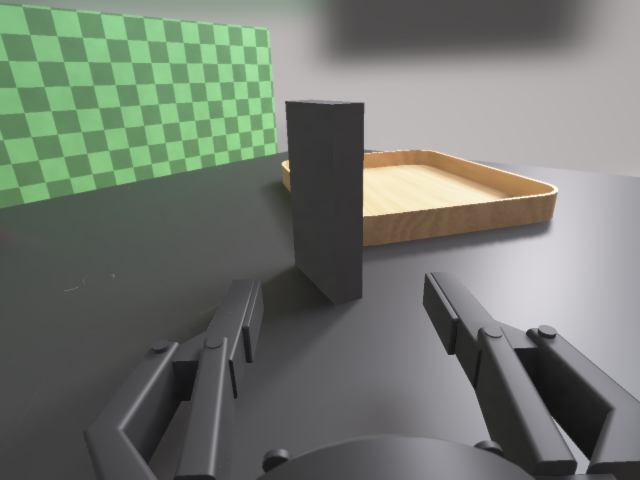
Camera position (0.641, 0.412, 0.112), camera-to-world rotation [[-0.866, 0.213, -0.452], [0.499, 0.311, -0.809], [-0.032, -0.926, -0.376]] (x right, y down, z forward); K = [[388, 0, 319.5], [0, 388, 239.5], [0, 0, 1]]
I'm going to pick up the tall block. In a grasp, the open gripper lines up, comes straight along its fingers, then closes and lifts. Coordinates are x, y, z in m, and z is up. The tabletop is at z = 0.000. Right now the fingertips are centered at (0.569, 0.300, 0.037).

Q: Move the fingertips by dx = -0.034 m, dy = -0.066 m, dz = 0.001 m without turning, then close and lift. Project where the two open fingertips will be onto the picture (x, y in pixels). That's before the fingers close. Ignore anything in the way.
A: (273, 227) and (384, 223)

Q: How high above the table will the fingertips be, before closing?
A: 0.038 m

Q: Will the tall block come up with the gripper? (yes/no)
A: yes

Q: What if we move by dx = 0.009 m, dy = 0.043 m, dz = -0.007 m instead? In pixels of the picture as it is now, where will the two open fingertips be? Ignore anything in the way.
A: (290, 385) and (502, 377)

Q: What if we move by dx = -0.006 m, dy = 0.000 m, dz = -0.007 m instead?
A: (277, 304) and (433, 298)

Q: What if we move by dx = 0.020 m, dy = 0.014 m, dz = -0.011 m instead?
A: (227, 355) and (407, 348)

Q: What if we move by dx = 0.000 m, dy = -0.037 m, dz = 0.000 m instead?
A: (232, 260) and (367, 256)

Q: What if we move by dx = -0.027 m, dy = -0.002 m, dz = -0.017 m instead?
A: (321, 308) and (462, 303)

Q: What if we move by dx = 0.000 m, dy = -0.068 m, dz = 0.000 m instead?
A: (214, 240) and (332, 235)

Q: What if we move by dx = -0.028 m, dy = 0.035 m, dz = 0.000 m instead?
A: (373, 314) and (552, 307)

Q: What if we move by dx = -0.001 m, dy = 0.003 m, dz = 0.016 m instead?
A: (264, 259) and (433, 252)
